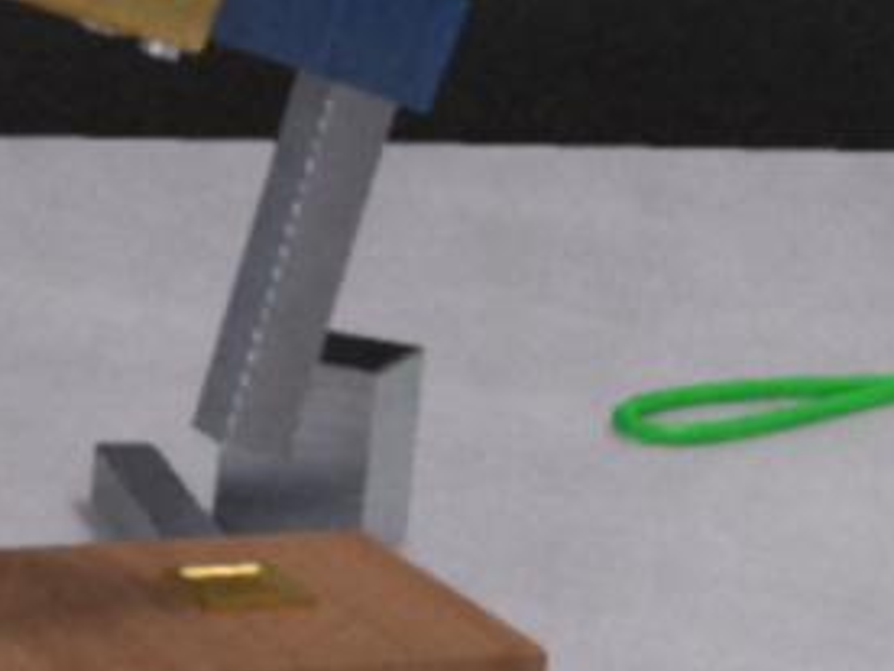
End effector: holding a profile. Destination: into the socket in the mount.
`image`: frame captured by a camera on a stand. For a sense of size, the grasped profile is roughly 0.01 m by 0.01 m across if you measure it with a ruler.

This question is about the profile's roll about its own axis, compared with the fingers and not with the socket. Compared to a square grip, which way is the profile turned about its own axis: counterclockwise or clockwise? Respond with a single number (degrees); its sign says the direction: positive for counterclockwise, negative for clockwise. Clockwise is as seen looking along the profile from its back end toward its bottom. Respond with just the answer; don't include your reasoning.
-5.4
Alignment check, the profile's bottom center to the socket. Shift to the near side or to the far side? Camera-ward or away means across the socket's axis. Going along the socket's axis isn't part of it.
far side
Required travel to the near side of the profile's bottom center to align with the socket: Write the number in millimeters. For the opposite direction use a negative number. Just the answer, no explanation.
-2.5
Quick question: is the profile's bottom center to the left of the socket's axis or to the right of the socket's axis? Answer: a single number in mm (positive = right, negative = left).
-1.4
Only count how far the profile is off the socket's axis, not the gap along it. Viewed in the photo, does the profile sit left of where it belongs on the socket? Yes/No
Yes
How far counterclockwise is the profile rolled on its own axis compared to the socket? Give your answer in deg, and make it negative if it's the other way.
0.0
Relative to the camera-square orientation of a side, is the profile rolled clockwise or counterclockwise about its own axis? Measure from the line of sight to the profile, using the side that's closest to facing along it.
counterclockwise
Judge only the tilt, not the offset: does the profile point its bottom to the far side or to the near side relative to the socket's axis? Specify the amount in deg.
near side, 7.1°
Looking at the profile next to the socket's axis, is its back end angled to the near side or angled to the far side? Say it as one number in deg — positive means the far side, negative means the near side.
7.1
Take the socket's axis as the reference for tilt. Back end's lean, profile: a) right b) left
a
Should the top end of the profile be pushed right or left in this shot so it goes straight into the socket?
Left.
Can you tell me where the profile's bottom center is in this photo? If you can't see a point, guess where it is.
(239,442)
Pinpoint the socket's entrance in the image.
(238,581)
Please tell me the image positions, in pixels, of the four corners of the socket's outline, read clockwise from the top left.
(184,571), (256,567), (291,591), (219,595)
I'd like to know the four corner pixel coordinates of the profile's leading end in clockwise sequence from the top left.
(188,425), (255,439), (290,460), (222,445)
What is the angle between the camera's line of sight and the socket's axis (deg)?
72.9°
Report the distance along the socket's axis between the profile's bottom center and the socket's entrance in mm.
19.3 mm
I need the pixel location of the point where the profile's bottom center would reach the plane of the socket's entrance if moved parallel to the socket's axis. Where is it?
(226,585)
